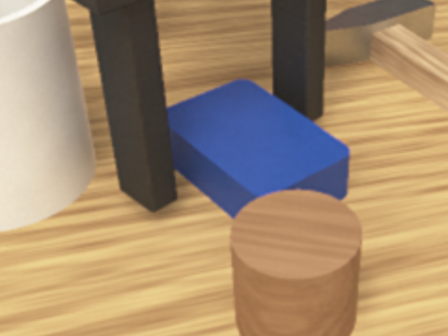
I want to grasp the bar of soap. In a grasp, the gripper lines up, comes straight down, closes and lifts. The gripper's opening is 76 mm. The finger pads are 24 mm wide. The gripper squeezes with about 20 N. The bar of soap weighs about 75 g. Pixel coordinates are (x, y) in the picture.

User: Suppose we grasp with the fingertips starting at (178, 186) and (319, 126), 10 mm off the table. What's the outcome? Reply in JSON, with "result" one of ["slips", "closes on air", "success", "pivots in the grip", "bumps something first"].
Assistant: {"result": "success"}
